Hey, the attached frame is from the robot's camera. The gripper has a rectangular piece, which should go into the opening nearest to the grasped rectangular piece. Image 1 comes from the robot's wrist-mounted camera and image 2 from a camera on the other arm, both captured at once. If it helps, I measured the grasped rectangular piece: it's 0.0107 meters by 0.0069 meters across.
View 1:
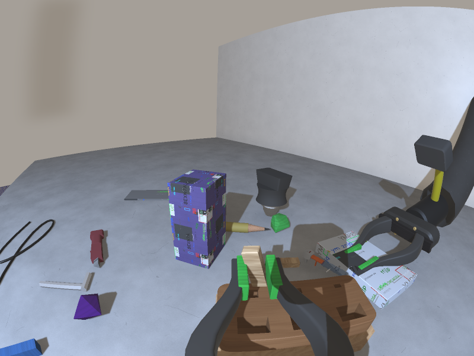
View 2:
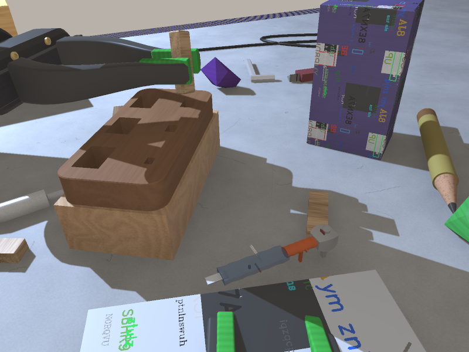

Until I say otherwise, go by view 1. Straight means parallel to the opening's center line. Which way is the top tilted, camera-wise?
Toward the camera.
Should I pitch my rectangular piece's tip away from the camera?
No.
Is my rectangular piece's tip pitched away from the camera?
Yes.
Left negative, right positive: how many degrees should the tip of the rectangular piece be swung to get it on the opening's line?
-14°
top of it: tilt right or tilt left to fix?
right
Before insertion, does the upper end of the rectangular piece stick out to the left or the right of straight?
left
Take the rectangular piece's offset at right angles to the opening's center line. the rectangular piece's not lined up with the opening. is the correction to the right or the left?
to the left
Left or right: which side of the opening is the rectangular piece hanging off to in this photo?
right
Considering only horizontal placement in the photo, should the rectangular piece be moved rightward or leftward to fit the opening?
It should be moved leftward.
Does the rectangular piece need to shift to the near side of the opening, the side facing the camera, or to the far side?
near
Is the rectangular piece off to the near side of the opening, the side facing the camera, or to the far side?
far
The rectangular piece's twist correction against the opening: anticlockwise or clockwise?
The twist correction is anticlockwise.
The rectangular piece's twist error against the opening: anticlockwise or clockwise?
The twist error is clockwise.
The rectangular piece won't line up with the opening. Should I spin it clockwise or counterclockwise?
Spin it 17° counterclockwise.
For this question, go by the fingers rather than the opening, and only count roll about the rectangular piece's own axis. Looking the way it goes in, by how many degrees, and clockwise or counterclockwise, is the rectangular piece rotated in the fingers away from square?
It's rotated 16° clockwise away from square.
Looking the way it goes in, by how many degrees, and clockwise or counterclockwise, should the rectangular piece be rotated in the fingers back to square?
It should be rotated 16° counterclockwise back to square.
